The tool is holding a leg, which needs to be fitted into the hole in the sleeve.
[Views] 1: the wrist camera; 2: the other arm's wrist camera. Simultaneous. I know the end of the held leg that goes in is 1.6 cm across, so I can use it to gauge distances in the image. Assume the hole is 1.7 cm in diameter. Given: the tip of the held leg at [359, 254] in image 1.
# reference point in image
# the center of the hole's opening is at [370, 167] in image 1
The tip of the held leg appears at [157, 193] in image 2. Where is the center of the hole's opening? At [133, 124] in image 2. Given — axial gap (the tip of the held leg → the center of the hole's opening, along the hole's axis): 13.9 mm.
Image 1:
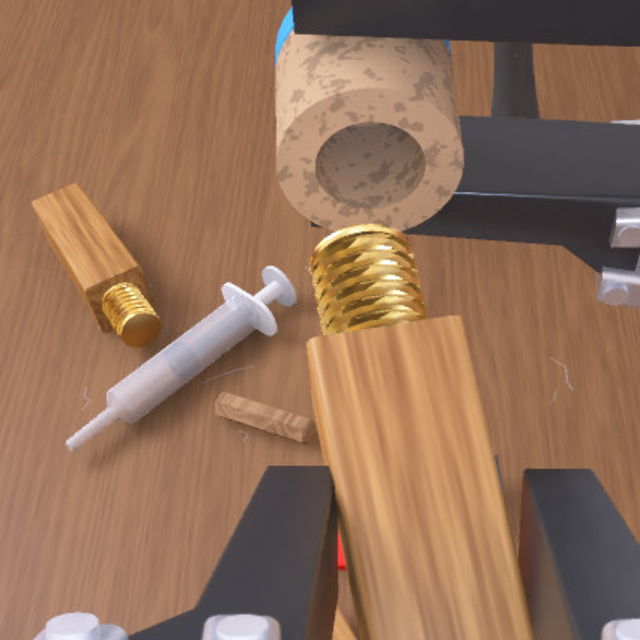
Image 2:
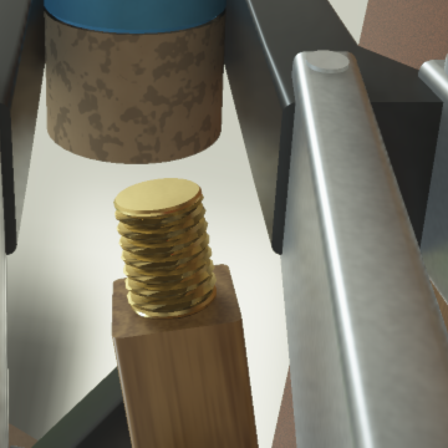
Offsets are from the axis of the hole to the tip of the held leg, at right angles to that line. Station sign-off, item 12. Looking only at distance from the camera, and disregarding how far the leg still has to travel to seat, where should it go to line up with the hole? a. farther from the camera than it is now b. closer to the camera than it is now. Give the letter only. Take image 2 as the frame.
b

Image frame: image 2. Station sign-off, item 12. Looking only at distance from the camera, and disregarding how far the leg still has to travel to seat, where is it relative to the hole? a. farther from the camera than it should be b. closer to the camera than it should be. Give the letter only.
a

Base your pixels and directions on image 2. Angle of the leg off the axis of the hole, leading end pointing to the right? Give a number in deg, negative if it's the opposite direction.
-9

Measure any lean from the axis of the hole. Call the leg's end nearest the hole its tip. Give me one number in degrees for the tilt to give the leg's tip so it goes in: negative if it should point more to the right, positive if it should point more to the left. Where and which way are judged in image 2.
-9°

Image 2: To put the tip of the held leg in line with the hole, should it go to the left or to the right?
left

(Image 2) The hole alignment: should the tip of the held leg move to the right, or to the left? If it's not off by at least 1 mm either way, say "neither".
left

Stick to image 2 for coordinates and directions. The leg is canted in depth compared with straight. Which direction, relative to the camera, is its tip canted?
Away from the camera
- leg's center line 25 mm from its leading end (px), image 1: [391, 399]
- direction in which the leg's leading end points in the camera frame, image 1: [-0.19, -0.92, 0.34]
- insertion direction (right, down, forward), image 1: [-0.06, -0.87, 0.49]
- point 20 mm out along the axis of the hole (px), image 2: [133, 232]
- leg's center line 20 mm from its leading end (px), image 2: [173, 301]
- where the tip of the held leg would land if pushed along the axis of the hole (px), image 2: [158, 119]
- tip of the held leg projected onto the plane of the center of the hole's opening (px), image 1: [356, 188]

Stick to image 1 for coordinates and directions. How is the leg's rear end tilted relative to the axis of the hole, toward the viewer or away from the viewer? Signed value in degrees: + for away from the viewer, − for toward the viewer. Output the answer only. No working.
9

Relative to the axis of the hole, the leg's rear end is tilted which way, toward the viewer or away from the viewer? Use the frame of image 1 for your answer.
away

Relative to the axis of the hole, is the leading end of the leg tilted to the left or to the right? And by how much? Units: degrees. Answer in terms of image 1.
8° left

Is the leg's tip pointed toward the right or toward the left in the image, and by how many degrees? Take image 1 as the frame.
Toward the left, 8°
